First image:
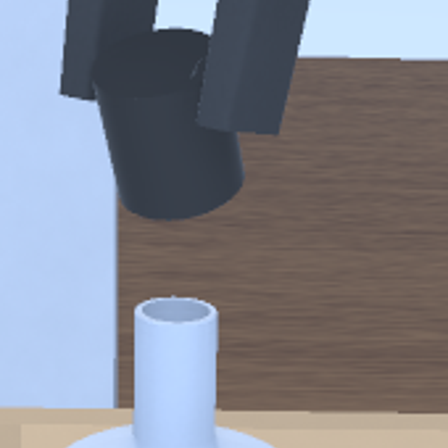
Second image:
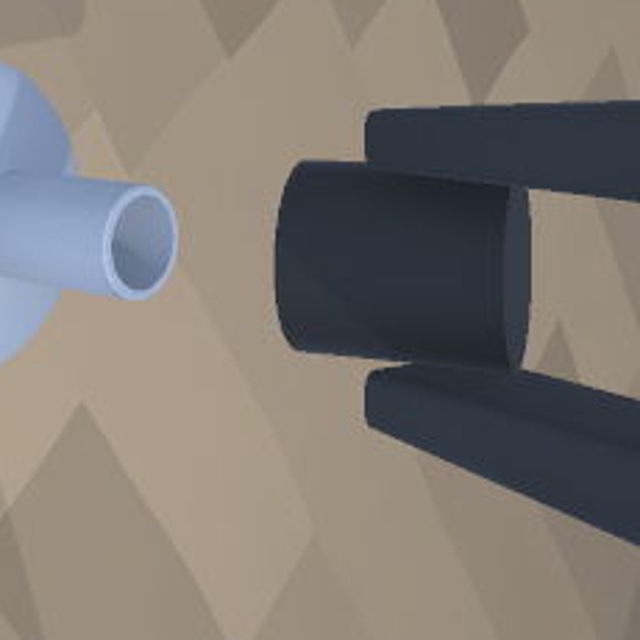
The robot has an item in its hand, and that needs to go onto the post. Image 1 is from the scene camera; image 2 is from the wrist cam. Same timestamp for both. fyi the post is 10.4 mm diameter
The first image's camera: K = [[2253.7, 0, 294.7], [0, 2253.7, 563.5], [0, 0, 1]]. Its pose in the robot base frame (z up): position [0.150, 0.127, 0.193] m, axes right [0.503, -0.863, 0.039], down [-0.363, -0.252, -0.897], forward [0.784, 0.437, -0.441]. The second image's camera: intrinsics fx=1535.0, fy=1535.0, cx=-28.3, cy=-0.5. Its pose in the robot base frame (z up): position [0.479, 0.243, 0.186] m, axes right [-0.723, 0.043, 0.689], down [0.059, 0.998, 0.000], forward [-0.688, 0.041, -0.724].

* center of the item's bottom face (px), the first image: (182, 185)
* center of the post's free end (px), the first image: (176, 310)
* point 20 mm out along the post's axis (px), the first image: (178, 153)
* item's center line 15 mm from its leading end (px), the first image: (159, 77)
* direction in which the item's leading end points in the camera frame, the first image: [0.14, 0.73, 0.67]
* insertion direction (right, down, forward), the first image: [-0.04, 0.90, 0.44]
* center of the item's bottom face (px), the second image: (299, 254)
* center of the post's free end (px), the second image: (143, 242)
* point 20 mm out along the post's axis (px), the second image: (336, 271)
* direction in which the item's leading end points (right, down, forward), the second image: [-0.89, 0.00, 0.46]
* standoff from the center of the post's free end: 16.3 mm
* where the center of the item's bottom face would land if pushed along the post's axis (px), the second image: (145, 232)
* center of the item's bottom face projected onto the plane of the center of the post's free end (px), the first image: (180, 312)

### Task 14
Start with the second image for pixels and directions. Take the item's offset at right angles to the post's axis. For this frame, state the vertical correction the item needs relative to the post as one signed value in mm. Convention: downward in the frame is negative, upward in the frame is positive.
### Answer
-0.9 mm

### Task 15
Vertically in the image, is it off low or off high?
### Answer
High

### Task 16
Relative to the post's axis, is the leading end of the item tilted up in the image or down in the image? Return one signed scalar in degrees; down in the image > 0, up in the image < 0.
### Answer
+4.0

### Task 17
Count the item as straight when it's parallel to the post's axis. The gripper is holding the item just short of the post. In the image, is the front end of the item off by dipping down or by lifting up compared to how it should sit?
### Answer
down

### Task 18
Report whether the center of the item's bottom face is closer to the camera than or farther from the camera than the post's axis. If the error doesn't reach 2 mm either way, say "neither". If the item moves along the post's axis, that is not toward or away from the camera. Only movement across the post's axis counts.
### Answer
neither

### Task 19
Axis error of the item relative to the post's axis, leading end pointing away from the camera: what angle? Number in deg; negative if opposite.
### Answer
-18.7

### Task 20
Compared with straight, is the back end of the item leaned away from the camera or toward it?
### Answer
Away from the camera

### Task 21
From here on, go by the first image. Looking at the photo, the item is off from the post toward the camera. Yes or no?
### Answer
Yes

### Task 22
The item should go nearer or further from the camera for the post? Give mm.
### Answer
Further, 0.8 mm.
